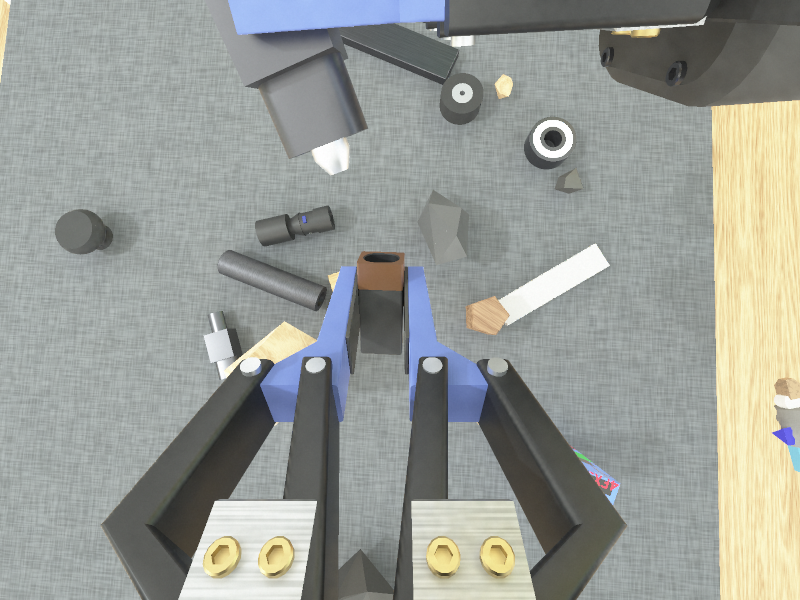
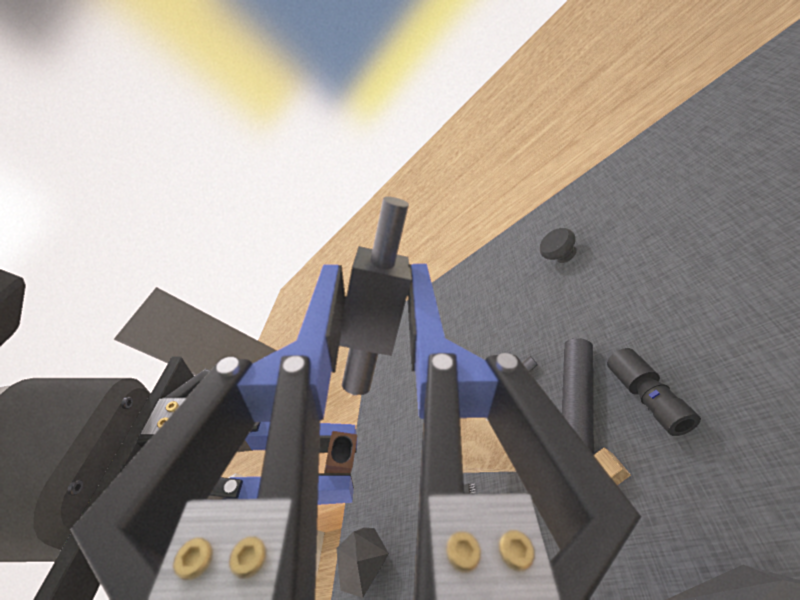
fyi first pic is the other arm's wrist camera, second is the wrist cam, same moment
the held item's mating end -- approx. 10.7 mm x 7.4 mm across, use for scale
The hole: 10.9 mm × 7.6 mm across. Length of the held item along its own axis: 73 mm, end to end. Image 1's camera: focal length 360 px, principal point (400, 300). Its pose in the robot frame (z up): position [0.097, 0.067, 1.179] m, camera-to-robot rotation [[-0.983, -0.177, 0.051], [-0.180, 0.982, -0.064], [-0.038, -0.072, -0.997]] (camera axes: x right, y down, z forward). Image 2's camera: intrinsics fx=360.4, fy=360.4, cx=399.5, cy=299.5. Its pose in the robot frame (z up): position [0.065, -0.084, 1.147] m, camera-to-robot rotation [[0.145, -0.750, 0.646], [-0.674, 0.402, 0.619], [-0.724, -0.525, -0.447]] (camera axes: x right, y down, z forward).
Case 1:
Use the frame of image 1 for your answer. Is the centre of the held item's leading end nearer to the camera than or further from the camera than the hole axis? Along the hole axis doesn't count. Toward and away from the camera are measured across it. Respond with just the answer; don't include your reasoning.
Further
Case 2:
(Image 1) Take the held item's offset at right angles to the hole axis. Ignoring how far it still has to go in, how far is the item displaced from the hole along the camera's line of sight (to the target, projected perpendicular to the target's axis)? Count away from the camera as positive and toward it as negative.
+2 mm
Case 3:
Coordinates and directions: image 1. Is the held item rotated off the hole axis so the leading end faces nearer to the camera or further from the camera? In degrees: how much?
4° nearer
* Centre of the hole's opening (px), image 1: (381, 257)
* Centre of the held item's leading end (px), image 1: (339, 171)
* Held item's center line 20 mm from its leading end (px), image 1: (309, 95)
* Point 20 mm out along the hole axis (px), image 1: (380, 192)
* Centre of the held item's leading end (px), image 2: (354, 390)
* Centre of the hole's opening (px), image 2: (342, 448)
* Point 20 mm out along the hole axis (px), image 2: (347, 426)
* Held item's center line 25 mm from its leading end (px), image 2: (366, 335)
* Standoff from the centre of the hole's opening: 0.025 m
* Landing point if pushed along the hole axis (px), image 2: (346, 422)
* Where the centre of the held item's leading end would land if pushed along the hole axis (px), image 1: (344, 256)
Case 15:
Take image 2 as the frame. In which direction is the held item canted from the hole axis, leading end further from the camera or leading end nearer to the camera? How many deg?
20° nearer
